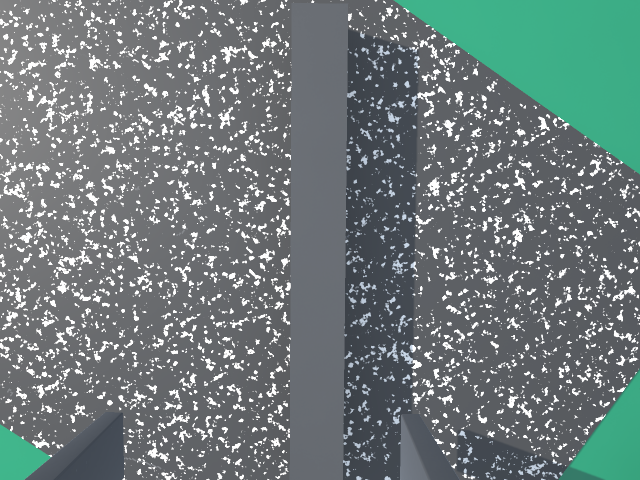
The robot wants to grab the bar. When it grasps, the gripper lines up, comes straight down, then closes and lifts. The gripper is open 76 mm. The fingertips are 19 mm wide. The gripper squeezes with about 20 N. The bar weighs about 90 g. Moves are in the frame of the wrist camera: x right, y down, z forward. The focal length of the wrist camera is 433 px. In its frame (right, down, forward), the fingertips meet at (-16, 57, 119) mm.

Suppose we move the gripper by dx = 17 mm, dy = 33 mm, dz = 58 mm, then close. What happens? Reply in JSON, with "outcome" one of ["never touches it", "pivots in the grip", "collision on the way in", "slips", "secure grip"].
{"outcome": "never touches it"}

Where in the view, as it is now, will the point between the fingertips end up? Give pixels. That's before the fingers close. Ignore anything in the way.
(322, 459)

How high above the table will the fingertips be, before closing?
26 mm
